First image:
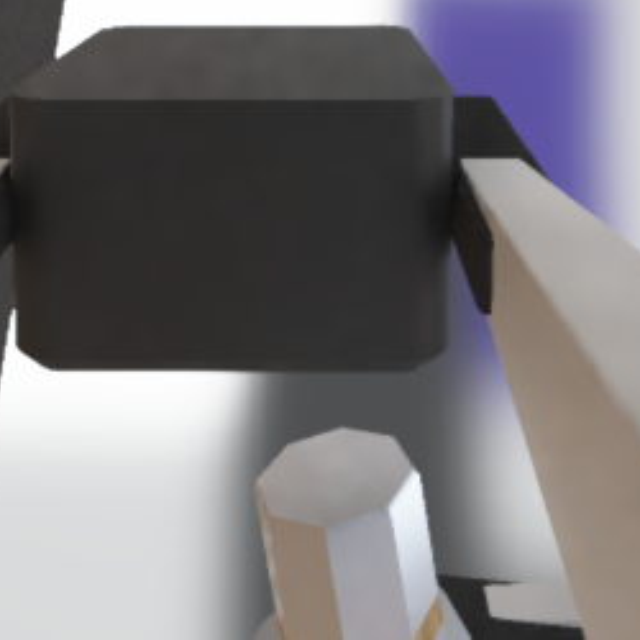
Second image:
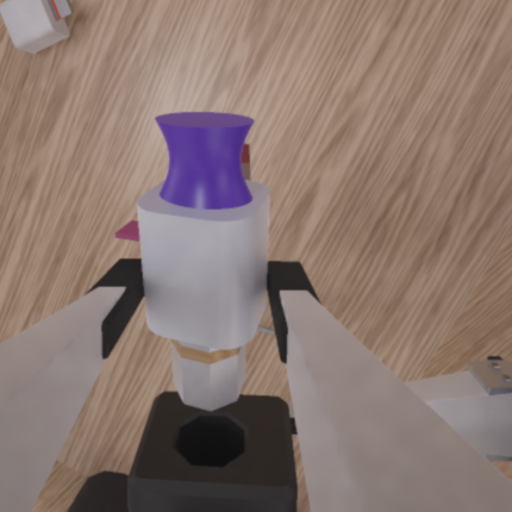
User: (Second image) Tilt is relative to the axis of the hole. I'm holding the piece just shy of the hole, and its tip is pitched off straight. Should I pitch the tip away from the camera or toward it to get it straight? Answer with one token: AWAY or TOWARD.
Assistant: TOWARD

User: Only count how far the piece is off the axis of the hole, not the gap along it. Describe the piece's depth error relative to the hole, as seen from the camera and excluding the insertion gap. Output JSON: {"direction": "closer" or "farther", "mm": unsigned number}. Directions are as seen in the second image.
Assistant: {"direction": "closer", "mm": 8.8}
